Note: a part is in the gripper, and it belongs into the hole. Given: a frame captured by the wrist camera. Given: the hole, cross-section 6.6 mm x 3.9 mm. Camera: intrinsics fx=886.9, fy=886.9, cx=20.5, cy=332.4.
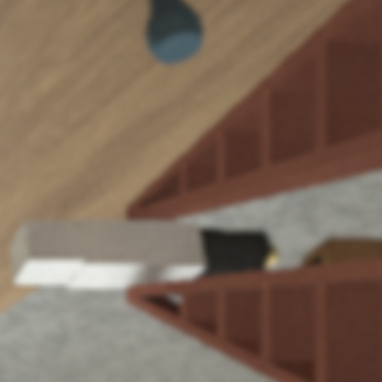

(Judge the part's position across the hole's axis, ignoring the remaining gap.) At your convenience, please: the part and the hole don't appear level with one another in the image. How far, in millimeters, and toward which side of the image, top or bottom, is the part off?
Toward the top, 2 mm
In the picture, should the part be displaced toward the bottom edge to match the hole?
Yes
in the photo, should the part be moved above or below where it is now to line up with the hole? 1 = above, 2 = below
2
